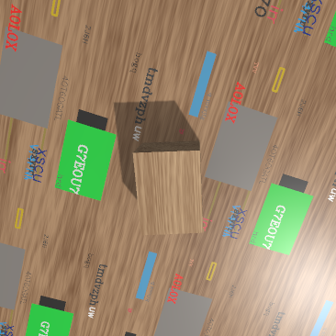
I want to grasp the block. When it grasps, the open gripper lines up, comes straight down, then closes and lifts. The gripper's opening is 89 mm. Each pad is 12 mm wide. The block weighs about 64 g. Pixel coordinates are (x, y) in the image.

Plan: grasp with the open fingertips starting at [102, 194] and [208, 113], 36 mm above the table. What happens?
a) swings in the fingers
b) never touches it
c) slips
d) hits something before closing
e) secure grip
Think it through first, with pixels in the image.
Way in: clear.
The fingers overlap it by 9 mm from their tips.
They meet a corner or a slope.
That's too steep for friction to hold.
Answer: c
